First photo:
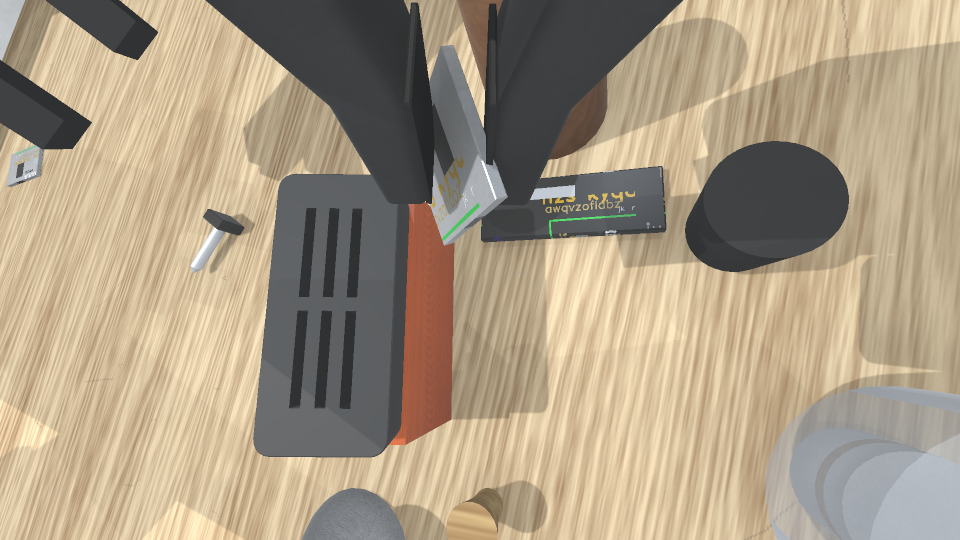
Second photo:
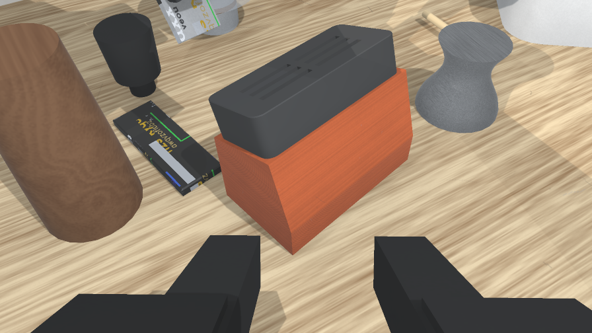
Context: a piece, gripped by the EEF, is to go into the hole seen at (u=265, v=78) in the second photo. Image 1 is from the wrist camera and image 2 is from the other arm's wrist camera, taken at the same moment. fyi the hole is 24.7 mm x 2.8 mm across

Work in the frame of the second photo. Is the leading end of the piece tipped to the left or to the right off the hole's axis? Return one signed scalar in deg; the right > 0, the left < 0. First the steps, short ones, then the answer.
Leading end at [200, 34]
10 mm back along its center line: [188, 9]
If it were straight, that would be at [191, 9]
The difference has a component of 3.3 px to the left
At about 2.64 px/mm, that's 3.3 / 2.64 = 1.2 mm
Its rear end leans asin(1.2 / 10) = 7° that way, so its leading end points to the right
Answer: +7
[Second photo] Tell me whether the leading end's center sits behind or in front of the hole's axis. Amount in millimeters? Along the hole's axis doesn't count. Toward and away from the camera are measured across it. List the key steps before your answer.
The second photo: leading end at [200, 34], hole at [265, 78]
The first photo: leading end at [430, 194], hole at [354, 252]
Let g be the gap along the axis, d the offset away from the second photo's camera, and s the offset to the right in the second photo
s ≈ -18.6 mm
In the second photo it looks 23.1 mm out along the axis: 0.92 g + 0.39 d + 0.02 s = 23.1
In the first photo it looks -4.9 mm out along the axis: 0.37 g - 0.92 d - 0.12 s = -4.9
Solving: g = 19.0 mm, d = 15.4 mm
Answer: behind, 15.4 mm
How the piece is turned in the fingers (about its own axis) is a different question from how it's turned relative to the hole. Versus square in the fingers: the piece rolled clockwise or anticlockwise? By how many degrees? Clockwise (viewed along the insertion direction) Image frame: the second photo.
anticlockwise, 21 degrees
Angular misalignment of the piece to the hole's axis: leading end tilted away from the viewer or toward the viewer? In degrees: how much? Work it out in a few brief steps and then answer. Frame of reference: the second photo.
Leading end at [200, 34]
10 mm back along its center line: [188, 9]
If it were straight, that would be at [191, 9]
The difference has a component of 1.8 px away from the viewer
At about 0.64 px/mm, that's 1.8 / 0.64 = 2.8 mm
Its rear end leans asin(2.8 / 10) = 16° that way, so its leading end points toward the viewer
Answer: toward, 16 degrees
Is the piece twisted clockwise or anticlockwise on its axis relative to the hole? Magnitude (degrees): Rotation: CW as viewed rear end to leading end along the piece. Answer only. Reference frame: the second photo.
anticlockwise, 21 degrees
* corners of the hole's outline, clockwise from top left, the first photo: [352, 208], [362, 208], [357, 297], [346, 297]
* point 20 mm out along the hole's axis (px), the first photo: [326, 231]
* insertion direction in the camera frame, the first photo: [-0.01, 0.17, 0.99]
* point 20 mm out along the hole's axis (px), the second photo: [251, 28]
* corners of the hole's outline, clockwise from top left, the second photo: [238, 91], [286, 63], [291, 64], [243, 93]
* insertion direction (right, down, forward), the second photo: [0.23, 0.79, 0.56]
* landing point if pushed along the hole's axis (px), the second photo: [216, 78]
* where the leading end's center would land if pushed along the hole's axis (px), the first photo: [438, 220]
